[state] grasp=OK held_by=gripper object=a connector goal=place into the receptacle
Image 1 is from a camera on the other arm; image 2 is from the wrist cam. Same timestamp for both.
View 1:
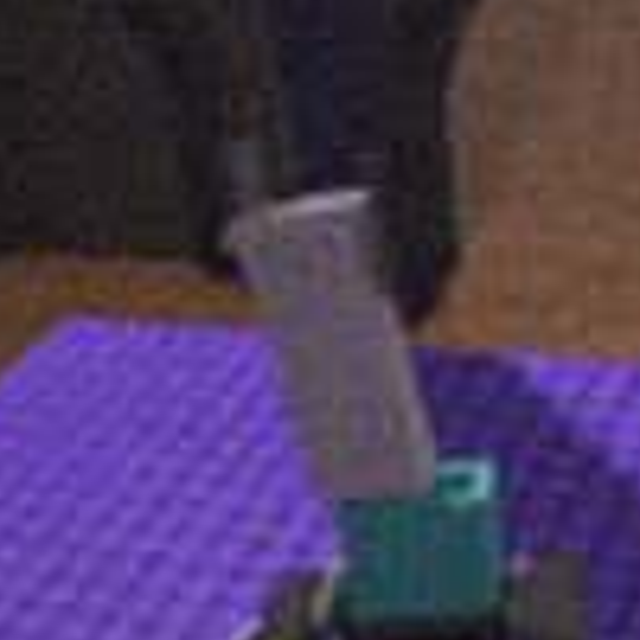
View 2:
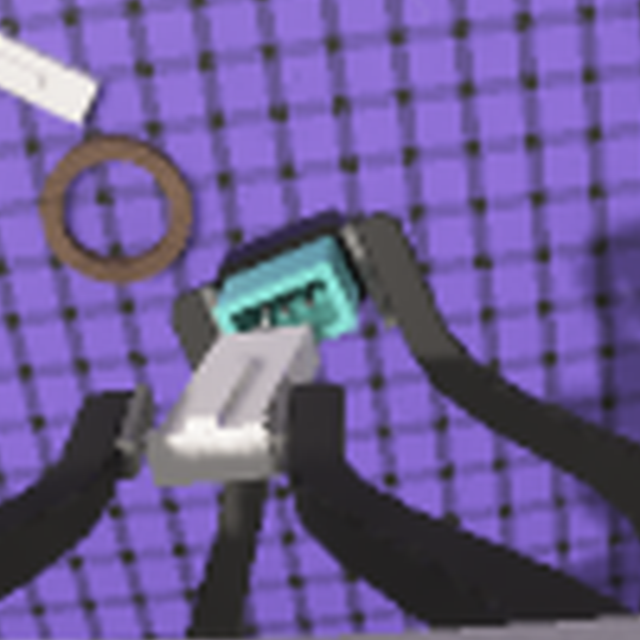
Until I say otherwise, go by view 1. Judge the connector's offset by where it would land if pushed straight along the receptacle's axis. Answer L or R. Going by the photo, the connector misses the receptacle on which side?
L
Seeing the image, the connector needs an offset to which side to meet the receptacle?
The right
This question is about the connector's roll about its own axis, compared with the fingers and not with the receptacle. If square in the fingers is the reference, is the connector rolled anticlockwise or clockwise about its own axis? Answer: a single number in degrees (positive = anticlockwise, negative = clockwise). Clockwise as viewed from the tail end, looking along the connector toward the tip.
8
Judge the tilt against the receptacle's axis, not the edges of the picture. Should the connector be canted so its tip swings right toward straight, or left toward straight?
Left
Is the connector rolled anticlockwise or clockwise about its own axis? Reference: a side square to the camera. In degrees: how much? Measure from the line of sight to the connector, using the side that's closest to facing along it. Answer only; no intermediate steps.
Clockwise, 27 degrees
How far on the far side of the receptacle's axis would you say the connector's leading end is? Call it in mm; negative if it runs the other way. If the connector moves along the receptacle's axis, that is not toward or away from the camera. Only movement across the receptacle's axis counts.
-2.1
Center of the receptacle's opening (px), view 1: [413, 484]
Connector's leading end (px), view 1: [377, 487]
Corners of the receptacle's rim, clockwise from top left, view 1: [357, 475], [476, 469], [473, 494], [349, 500]
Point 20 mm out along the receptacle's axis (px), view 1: [394, 296]
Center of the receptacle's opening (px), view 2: [285, 317]
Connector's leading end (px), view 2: [269, 349]
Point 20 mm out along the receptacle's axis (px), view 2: [272, 373]
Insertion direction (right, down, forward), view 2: [-0.04, -0.26, 0.96]
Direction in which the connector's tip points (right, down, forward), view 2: [0.11, -0.32, 0.94]
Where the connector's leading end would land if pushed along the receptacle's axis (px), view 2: [270, 346]
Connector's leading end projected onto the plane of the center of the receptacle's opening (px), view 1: [379, 497]
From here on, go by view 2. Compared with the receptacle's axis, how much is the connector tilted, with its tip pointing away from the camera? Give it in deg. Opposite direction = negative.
-6
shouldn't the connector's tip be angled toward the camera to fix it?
no
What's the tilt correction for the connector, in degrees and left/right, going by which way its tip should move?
7° left
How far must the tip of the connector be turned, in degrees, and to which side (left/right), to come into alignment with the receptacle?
7 degrees, left
